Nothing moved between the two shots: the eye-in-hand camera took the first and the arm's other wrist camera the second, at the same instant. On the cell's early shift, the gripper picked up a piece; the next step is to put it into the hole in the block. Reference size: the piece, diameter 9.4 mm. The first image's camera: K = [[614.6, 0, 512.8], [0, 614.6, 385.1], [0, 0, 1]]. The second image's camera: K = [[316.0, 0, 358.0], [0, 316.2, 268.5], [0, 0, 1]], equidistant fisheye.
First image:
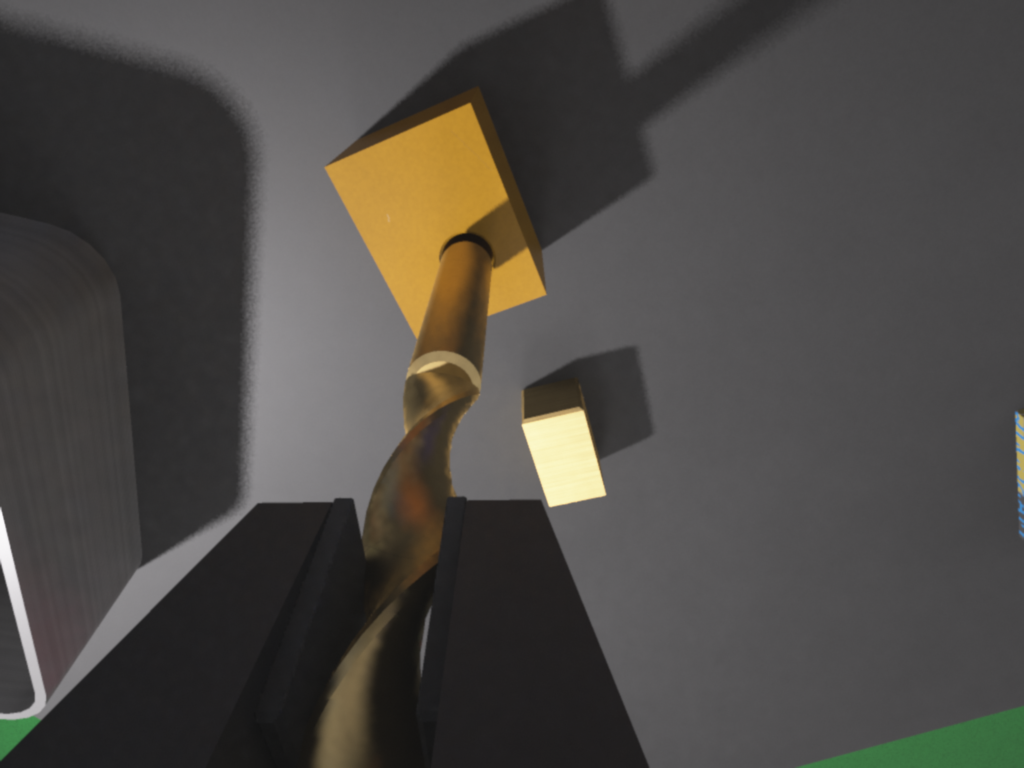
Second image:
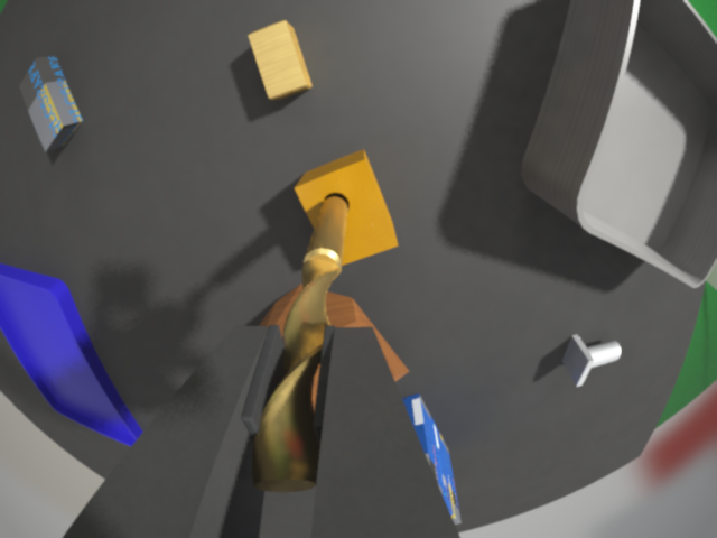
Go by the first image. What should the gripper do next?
It's lined up and straight, so push it straight in.
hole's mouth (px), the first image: (467, 259)
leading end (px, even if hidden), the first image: (466, 264)
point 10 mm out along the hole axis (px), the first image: (463, 279)
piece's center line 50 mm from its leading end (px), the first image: (436, 422)
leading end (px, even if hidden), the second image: (334, 208)
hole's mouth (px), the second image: (335, 205)
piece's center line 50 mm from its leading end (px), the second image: (318, 284)
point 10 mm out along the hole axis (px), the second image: (333, 215)
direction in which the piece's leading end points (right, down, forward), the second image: [0.00, -0.51, 0.86]
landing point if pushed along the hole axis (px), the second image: (335, 205)
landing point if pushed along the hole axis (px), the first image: (467, 259)
